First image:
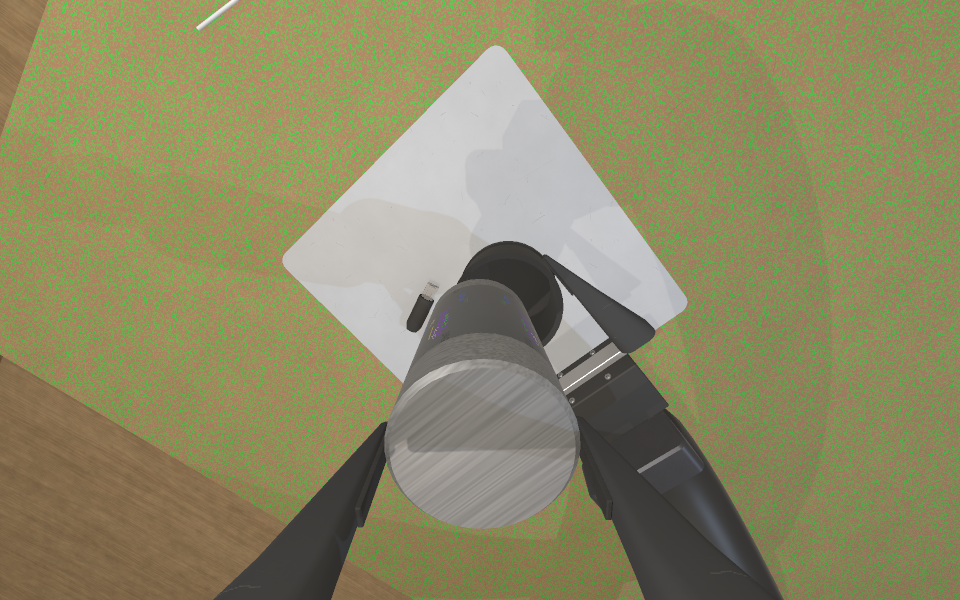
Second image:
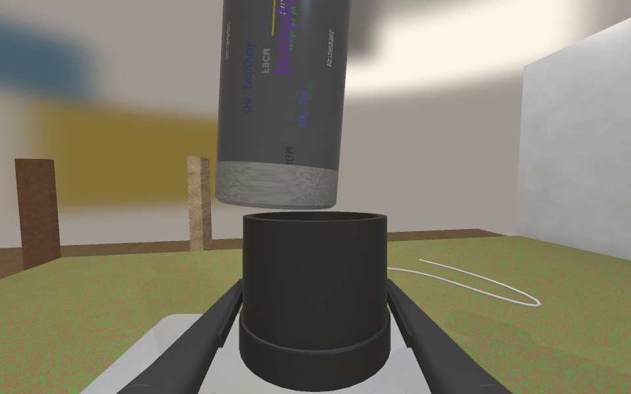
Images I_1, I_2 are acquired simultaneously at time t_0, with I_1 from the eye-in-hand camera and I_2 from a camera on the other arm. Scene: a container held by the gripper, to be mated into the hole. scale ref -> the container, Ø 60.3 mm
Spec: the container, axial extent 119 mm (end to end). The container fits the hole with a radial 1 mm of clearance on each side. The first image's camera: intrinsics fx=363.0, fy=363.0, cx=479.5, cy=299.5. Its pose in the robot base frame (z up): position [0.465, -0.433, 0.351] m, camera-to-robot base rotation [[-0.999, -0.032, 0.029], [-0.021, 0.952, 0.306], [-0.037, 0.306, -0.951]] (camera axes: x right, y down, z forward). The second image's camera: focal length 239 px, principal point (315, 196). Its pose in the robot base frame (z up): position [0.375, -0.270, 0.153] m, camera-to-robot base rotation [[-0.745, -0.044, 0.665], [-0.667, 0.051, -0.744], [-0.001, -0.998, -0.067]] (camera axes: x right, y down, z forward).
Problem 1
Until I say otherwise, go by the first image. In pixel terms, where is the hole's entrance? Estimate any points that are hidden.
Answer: (506, 308)
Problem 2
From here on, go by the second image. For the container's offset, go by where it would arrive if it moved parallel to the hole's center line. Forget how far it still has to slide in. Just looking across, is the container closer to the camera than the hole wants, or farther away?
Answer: farther away
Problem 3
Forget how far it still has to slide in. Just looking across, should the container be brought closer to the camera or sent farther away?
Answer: closer
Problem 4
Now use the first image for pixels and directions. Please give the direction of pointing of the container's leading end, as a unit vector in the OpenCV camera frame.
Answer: [-0.01, -0.26, 0.97]
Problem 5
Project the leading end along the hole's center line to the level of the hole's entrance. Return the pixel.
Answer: (480, 322)
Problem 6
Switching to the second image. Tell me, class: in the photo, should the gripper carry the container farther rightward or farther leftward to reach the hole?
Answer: It should carry it farther rightward.
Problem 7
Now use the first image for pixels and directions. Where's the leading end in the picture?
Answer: (479, 325)
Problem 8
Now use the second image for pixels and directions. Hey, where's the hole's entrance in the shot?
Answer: (314, 214)
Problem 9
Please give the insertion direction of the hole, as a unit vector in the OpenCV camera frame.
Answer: [0.00, 1.00, -0.01]
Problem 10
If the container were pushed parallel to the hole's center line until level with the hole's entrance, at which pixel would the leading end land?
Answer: (277, 214)
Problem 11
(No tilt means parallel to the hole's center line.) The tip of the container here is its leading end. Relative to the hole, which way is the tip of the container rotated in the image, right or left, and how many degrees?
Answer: Left, 4 degrees
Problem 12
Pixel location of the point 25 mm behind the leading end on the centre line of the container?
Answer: (280, 154)
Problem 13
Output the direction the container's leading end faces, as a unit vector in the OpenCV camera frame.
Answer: [-0.07, 1.00, 0.06]
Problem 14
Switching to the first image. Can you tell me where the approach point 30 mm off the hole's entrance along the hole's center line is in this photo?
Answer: (506, 323)
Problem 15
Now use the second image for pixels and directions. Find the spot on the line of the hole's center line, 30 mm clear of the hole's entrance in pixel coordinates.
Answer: (314, 155)
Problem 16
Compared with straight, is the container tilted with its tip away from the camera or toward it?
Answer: It's tilted with its tip away from the camera.
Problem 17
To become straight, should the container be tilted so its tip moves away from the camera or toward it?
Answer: It should be tilted so its tip moves toward the camera.
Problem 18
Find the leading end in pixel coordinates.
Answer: (277, 202)
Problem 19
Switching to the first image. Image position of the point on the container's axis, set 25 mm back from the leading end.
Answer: (479, 340)
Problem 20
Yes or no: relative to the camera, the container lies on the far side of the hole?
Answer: Yes
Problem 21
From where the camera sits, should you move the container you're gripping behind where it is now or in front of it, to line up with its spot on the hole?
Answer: In front
